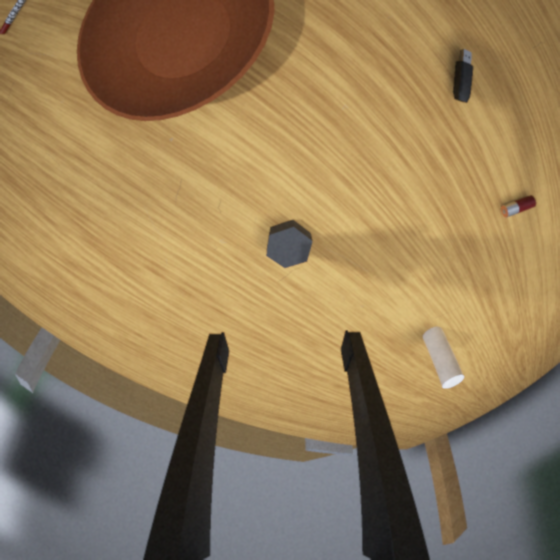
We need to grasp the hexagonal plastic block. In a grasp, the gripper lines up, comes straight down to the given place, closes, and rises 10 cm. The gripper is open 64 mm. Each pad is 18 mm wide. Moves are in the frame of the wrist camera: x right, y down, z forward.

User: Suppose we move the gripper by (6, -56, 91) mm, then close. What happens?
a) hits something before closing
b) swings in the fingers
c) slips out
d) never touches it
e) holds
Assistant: e

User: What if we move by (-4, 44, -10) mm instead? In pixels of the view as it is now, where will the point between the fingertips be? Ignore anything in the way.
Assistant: (278, 421)

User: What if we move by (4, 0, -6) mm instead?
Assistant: (291, 344)

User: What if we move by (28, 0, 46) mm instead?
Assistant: (321, 326)

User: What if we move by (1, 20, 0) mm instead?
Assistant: (287, 375)
